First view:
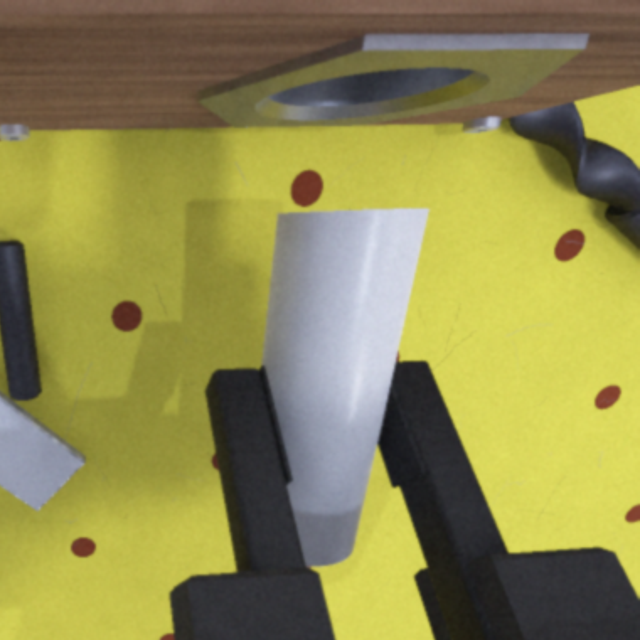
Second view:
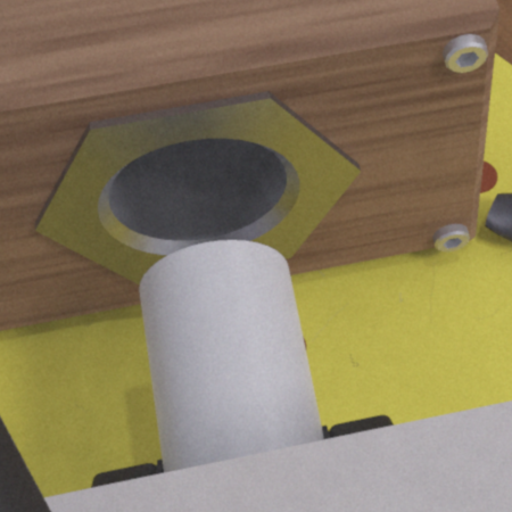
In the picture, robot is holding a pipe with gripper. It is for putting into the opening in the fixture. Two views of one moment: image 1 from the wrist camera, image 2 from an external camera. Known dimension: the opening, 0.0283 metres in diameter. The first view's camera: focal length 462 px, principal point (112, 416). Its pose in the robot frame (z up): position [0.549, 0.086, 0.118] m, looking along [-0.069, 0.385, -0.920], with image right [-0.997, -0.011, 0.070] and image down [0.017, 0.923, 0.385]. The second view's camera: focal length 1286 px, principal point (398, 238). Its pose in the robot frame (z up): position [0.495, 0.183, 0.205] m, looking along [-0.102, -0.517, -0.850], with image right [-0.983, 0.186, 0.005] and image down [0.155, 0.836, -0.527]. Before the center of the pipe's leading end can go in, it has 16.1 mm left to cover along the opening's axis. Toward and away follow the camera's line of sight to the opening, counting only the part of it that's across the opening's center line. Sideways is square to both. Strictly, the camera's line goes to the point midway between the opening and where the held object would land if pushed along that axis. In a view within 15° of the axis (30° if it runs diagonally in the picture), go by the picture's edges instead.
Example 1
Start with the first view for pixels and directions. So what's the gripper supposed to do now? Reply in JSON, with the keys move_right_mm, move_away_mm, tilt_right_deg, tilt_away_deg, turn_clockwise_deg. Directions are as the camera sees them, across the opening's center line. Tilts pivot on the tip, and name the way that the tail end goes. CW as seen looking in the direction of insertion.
{"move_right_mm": -0.7, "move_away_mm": 1.2, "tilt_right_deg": 0, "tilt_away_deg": 0, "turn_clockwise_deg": 0}
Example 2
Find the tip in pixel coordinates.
(348, 211)
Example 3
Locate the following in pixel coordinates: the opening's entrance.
(361, 99)
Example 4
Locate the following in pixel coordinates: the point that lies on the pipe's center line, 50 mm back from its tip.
(307, 473)
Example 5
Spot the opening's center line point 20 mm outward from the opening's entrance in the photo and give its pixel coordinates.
(340, 236)
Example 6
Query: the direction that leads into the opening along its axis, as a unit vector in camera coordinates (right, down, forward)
[-0.02, -0.92, -0.39]
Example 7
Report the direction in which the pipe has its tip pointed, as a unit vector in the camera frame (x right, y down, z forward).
[-0.02, -0.92, -0.39]
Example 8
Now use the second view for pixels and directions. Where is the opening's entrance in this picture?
(200, 200)
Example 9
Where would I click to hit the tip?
(214, 281)
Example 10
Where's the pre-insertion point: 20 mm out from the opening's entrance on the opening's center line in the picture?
(219, 308)
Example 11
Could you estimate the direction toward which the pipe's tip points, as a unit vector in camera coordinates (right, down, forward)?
[-0.22, -0.83, 0.51]
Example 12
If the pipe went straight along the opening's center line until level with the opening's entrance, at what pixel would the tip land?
(199, 195)
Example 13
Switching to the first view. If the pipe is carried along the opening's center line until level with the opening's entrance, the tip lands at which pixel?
(366, 96)
